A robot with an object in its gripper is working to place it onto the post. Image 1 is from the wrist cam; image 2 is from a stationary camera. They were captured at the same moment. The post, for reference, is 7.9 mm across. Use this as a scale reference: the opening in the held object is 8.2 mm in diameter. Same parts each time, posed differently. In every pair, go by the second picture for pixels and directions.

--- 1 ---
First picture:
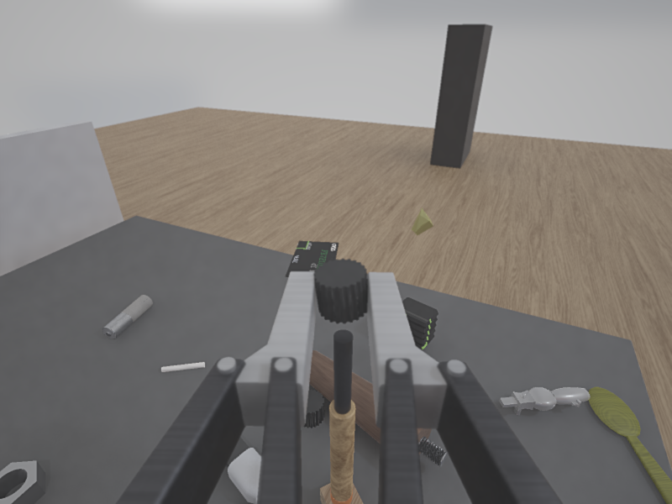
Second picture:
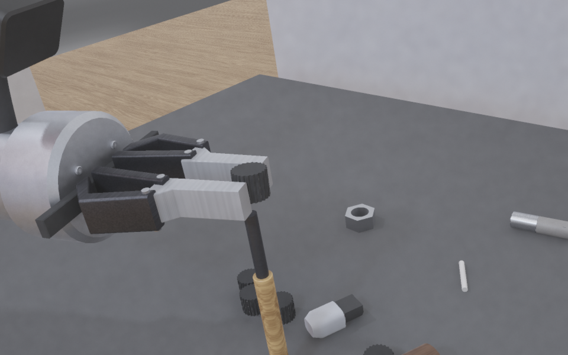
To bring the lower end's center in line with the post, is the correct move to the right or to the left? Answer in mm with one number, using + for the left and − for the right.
3.3
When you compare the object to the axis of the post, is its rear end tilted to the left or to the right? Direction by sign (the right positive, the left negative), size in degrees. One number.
3
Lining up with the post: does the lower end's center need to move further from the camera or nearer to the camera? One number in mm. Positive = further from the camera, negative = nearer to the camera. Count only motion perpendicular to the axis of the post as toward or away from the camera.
2.0
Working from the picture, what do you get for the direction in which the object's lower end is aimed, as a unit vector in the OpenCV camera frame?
[0.11, 0.92, 0.39]
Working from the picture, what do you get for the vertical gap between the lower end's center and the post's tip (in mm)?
11.8

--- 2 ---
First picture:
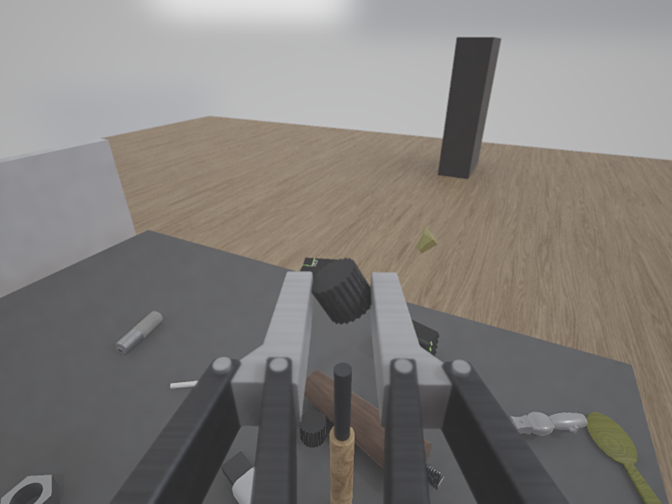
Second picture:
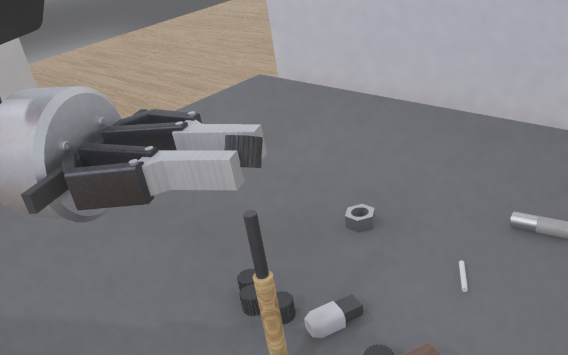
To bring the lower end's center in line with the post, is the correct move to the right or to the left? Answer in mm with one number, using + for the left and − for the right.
1.0
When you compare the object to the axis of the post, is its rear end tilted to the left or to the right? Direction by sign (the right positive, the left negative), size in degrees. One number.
15
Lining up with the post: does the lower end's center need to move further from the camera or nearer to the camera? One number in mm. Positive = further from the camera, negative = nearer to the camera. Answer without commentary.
4.5
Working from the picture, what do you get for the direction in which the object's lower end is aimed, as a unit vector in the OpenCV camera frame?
[-0.06, 1.00, 0.01]
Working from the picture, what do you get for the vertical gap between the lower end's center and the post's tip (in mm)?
31.6
